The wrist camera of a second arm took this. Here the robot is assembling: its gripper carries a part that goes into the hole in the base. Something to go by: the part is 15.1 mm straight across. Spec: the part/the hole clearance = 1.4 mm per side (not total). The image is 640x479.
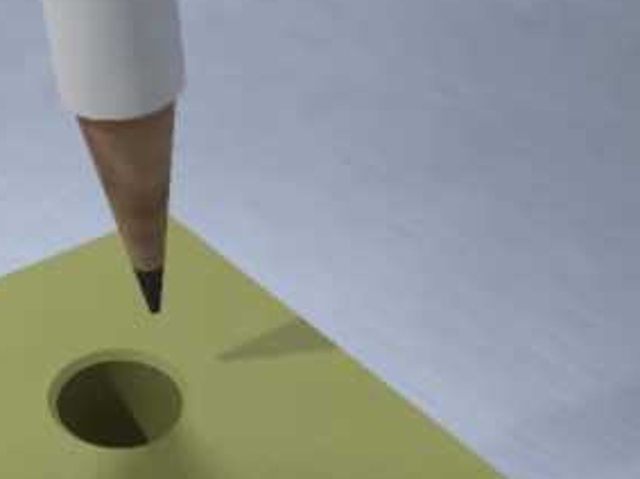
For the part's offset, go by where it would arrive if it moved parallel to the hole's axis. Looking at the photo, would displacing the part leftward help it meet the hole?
Yes
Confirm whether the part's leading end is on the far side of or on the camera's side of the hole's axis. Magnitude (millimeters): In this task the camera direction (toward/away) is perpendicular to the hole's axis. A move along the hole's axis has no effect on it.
4.4 mm to the far side
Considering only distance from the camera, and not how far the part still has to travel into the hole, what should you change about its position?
Move it closer to the camera
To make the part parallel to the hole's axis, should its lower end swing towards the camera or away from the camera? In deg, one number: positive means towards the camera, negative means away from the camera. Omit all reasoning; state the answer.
1
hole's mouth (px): (119, 396)
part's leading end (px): (155, 310)
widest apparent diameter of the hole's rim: 127 px
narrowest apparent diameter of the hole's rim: 88 px
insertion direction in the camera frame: [0.04, 0.80, 0.60]
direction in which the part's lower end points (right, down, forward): [0.15, 0.78, 0.60]
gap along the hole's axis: 12.1 mm
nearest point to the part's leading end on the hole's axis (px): (118, 331)
